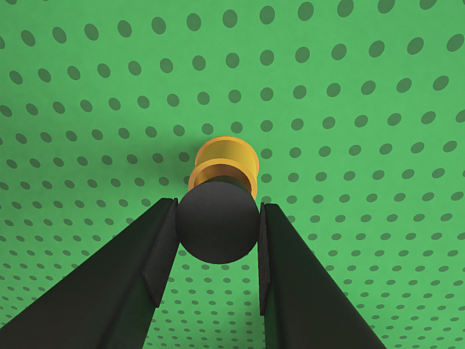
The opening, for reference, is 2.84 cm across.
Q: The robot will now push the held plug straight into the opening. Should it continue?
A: No. Swing the held plug's back end 3° right and 19° farther from the camera, pivoting on its leading end. Move the held plug 1.8 mm left. Then slide it straight in.
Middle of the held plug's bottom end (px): [223, 203]
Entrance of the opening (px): [222, 190]
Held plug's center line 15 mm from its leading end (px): [220, 215]
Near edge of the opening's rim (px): [226, 164]
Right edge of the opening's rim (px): [250, 195]
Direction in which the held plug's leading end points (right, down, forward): [0.05, -0.16, 0.99]
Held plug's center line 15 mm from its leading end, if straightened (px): [220, 226]
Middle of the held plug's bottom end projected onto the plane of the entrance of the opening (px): [226, 190]
